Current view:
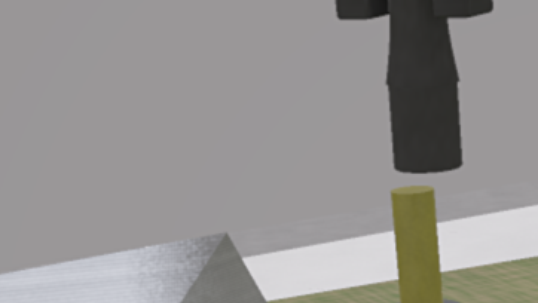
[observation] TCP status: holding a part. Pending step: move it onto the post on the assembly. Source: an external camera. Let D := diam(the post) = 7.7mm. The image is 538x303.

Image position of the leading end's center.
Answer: (428, 167)
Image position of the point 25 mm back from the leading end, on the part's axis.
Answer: (418, 21)
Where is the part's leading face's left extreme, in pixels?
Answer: (394, 169)
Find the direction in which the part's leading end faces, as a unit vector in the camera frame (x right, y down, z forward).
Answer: [0.04, 0.96, 0.29]
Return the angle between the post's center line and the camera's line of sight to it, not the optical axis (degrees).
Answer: 80 degrees
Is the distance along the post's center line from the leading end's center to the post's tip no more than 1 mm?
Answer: No
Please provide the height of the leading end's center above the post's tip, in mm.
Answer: 4.5 mm
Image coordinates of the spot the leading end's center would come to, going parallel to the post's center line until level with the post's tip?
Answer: (430, 193)
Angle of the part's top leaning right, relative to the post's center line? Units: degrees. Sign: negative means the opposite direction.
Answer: 1
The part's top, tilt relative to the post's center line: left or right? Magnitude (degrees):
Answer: Right, 1 degree
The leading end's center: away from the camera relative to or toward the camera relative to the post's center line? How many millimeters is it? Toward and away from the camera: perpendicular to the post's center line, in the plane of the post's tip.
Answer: Toward, 4.9 mm
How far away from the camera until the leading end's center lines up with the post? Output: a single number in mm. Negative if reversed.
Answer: 4.9
